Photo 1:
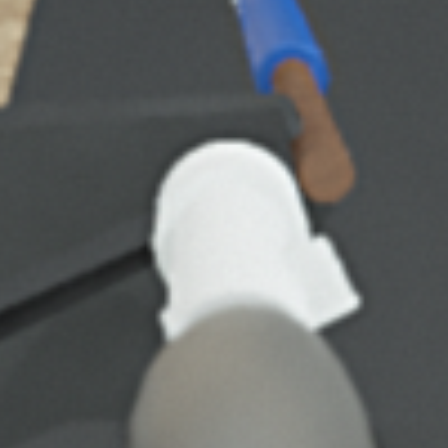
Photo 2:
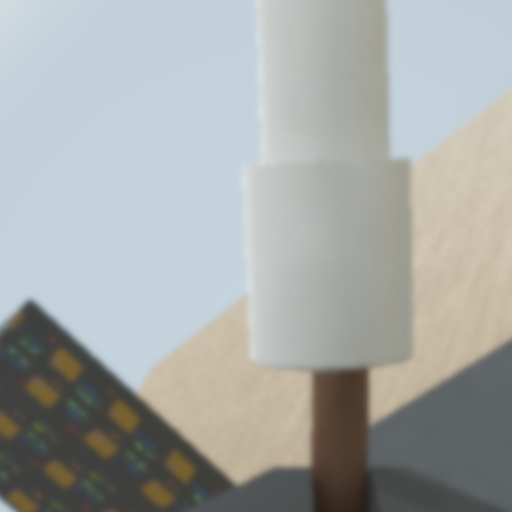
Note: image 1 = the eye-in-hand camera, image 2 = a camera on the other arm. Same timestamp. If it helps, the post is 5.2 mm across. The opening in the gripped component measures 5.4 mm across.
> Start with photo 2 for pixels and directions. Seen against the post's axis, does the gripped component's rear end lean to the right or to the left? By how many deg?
2.0° left
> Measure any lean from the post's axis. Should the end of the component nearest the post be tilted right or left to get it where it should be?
left
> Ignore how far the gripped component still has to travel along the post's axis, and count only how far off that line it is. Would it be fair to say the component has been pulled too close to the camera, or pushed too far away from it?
pulled
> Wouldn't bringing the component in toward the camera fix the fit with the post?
No
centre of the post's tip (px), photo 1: (326, 175)
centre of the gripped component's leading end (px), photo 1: (228, 212)
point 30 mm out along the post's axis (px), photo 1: (351, 245)
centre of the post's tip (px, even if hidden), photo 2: (340, 344)
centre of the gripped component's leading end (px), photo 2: (332, 357)
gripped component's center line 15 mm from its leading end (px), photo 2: (327, 168)
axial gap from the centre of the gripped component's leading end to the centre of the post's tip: 0.4 mm
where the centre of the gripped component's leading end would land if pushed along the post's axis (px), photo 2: (332, 362)
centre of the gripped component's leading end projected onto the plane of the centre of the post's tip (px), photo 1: (228, 211)
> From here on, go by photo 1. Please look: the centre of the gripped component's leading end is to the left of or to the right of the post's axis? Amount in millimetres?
9.0 mm left
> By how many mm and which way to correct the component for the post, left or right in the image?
9.0 mm right
